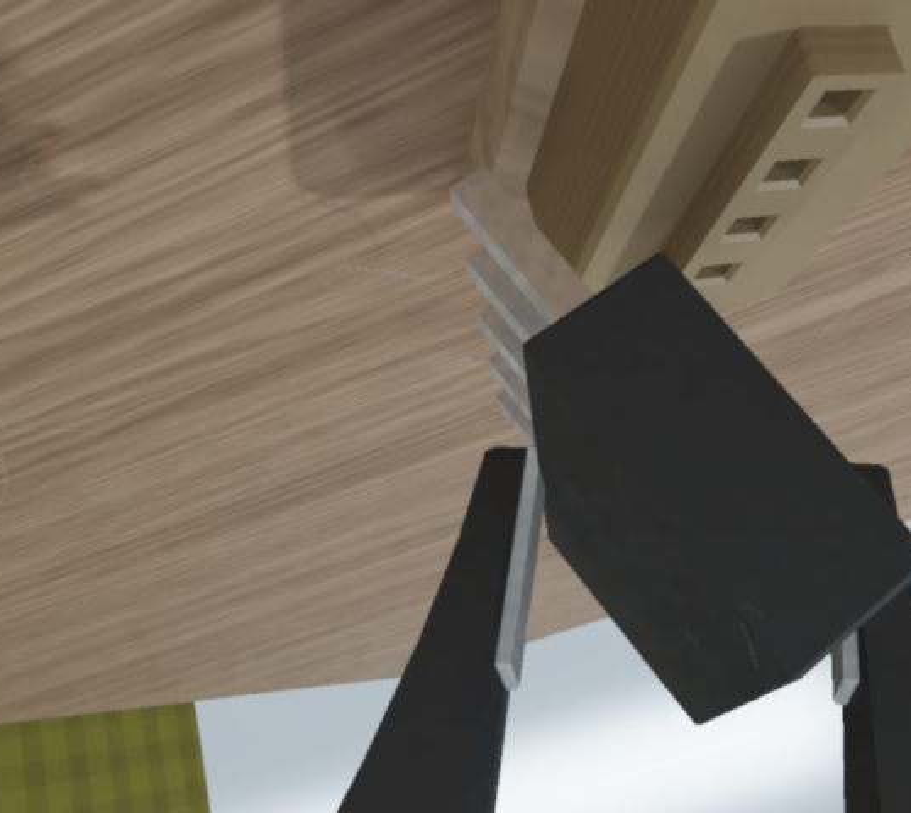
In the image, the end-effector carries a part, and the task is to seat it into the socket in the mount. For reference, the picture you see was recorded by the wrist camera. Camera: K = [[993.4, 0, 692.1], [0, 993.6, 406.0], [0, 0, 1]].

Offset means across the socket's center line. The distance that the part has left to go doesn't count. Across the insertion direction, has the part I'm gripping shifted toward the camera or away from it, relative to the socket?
It has shifted toward the camera.
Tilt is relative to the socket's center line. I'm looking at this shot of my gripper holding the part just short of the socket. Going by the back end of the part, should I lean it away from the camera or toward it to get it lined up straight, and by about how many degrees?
Toward the camera, 2°
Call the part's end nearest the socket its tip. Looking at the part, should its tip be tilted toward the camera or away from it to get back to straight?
away
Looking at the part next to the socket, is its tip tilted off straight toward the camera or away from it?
Its tip is tilted off toward the camera.
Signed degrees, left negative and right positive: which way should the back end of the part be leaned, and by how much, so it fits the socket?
-23°
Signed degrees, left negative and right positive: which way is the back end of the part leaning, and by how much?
+23°
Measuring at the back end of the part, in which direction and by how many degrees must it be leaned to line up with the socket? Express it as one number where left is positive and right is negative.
+23°
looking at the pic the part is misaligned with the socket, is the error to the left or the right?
to the left
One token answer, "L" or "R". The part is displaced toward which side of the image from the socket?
L
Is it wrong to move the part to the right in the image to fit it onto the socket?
No
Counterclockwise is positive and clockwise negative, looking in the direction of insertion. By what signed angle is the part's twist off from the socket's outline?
+12°
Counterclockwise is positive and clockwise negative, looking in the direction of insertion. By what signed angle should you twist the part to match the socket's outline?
-12°
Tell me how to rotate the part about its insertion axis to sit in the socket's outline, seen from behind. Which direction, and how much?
Clockwise, 12 degrees
